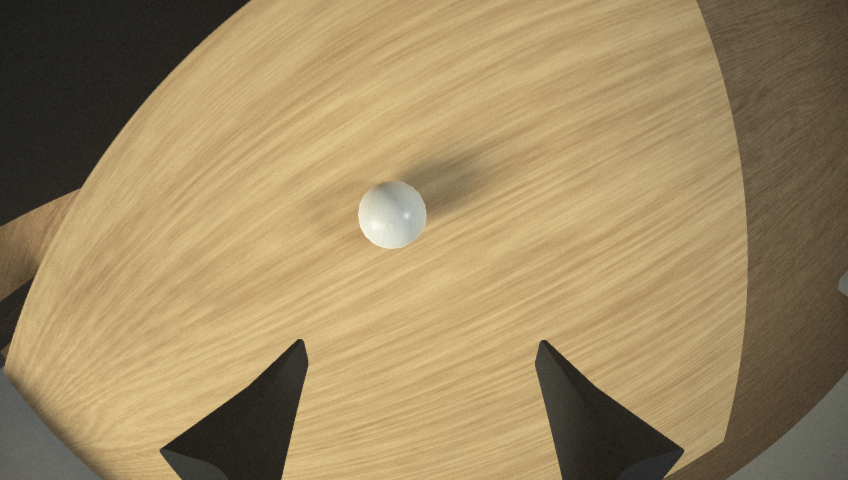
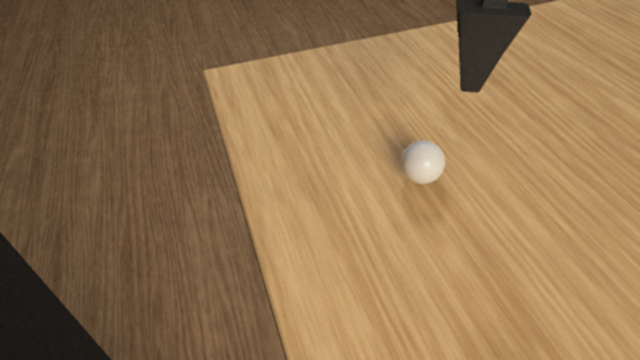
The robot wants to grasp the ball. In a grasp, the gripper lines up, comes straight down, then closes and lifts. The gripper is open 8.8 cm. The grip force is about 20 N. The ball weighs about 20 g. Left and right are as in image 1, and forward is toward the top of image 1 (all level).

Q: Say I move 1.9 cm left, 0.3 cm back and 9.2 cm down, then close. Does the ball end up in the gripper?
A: No

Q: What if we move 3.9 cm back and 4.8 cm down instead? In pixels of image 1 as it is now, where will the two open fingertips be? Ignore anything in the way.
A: [341, 348] and [502, 349]

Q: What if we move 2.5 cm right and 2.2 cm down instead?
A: [377, 319] and [576, 315]

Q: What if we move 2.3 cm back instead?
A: [316, 392] and [527, 392]
